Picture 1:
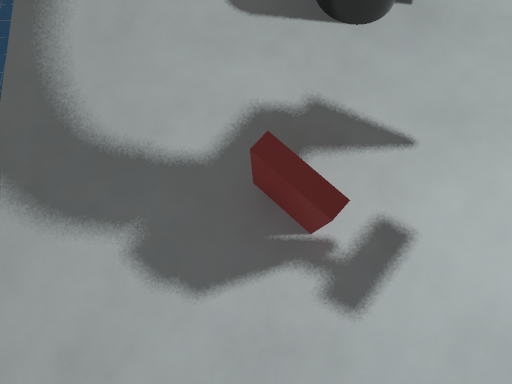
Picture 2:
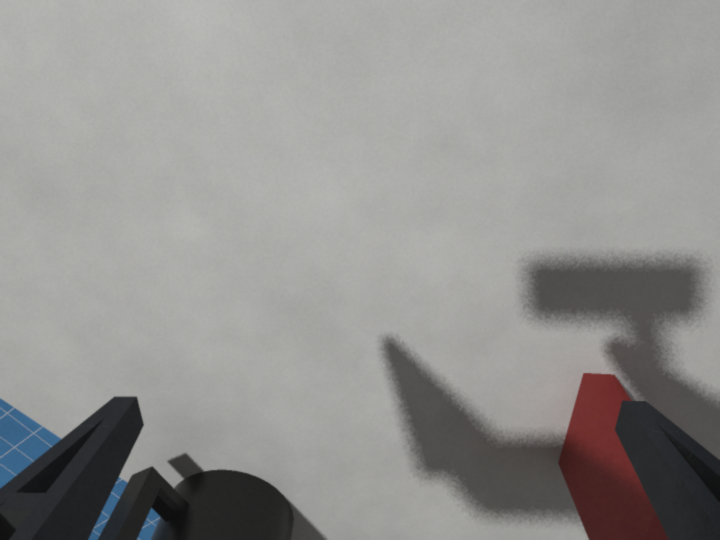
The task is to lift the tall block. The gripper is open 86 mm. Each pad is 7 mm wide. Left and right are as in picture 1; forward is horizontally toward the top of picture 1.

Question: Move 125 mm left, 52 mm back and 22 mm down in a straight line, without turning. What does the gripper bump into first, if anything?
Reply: Nothing
